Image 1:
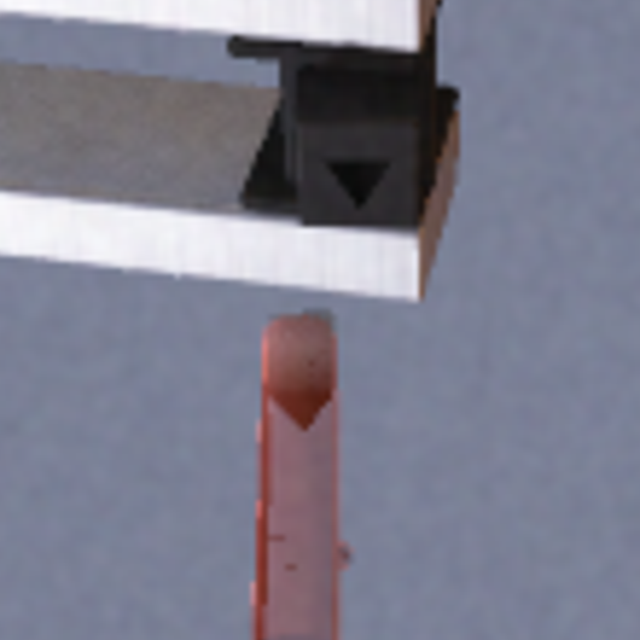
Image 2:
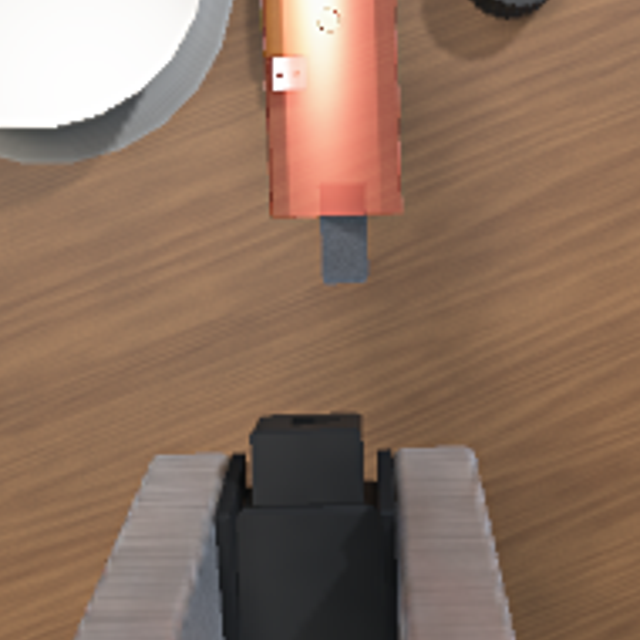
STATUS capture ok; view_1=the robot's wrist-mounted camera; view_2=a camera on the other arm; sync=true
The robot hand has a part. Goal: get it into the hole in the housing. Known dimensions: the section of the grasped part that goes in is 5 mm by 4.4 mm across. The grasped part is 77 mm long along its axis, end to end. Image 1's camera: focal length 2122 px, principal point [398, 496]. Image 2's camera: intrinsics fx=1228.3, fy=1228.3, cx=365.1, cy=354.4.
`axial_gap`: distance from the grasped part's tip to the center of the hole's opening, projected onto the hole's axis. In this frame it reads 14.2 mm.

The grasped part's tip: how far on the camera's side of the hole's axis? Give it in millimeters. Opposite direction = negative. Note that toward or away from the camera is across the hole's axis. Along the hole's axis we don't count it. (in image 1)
-4.0

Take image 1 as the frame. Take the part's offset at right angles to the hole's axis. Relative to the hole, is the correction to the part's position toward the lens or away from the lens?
Toward the lens

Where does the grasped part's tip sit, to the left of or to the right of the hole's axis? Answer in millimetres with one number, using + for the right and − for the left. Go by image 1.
-4.1

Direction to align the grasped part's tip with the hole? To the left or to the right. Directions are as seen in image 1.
right

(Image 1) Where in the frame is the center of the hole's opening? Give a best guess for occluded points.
[358, 176]

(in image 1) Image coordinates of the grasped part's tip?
[303, 325]

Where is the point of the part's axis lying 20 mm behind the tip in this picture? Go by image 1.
[300, 505]

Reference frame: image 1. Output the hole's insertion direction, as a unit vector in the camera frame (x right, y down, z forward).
[0.00, -0.71, 0.71]

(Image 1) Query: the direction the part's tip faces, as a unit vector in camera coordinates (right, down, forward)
[-0.02, -0.70, 0.71]

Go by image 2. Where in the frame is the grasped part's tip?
[338, 283]

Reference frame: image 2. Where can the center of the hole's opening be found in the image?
[308, 421]

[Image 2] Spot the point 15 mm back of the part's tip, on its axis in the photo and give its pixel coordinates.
[333, 126]

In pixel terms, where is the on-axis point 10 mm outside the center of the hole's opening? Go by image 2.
[304, 323]

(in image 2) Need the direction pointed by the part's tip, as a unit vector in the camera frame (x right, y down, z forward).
[0.03, 0.99, 0.09]

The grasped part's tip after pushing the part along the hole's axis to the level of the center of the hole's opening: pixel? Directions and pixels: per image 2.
[343, 427]

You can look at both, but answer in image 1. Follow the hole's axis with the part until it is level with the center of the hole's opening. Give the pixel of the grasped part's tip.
[307, 214]

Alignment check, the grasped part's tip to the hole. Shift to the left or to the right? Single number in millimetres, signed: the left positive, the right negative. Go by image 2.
3.5
